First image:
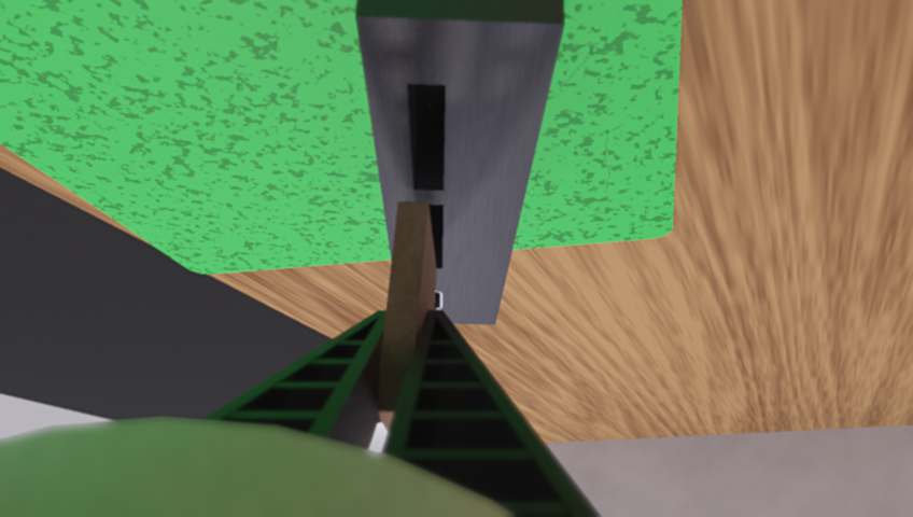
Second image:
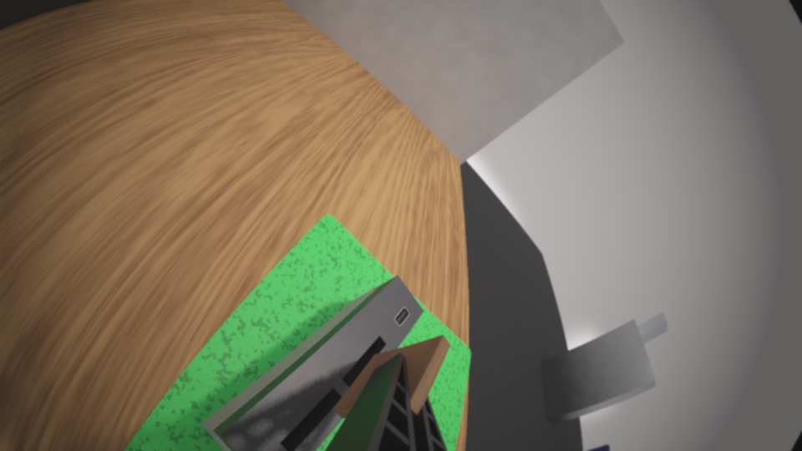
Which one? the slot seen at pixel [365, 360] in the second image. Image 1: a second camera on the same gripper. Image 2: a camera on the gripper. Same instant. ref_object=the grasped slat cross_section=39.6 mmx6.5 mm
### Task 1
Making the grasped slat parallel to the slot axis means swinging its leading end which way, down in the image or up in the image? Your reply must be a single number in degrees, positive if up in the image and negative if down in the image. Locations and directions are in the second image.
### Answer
-2

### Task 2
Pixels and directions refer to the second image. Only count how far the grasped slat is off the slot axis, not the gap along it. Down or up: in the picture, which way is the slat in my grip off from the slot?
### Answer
down

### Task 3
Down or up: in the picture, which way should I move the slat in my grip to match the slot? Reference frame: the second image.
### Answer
up

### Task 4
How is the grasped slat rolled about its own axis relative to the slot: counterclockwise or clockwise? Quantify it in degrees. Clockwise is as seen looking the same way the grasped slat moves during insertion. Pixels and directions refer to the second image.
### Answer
3° counterclockwise

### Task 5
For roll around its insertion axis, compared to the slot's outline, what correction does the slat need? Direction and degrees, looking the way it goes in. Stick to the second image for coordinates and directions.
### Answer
Clockwise 3°

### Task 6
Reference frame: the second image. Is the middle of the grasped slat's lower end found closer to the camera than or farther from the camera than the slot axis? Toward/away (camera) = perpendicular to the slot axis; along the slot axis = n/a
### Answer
Closer

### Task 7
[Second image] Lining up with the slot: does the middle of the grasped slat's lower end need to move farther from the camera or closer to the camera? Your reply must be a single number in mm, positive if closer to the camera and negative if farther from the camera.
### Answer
-17.2

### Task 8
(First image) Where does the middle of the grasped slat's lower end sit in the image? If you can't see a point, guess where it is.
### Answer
(419, 241)

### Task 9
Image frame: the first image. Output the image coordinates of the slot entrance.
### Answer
(429, 239)

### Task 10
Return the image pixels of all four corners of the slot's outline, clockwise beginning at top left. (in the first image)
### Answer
(414, 203), (443, 204), (442, 268), (418, 267)

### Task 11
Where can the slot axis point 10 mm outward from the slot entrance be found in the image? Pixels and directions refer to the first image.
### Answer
(428, 273)

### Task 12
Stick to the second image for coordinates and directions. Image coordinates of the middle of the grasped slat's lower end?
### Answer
(359, 384)

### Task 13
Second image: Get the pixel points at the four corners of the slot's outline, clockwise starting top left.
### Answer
(379, 335), (386, 344), (349, 388), (341, 378)

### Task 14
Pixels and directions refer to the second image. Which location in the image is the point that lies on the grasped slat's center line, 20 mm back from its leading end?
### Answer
(387, 380)

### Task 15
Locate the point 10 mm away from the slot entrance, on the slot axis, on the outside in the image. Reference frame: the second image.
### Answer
(377, 356)

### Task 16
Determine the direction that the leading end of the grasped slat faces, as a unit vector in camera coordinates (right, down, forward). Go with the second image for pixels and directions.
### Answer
[-0.71, 0.47, 0.53]

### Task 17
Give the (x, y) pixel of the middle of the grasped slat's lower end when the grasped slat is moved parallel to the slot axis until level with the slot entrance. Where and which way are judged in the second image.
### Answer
(347, 386)

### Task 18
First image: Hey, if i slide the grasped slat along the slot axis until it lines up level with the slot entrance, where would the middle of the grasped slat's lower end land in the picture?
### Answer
(421, 202)

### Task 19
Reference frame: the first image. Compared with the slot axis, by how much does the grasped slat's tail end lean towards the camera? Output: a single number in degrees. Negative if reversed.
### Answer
0
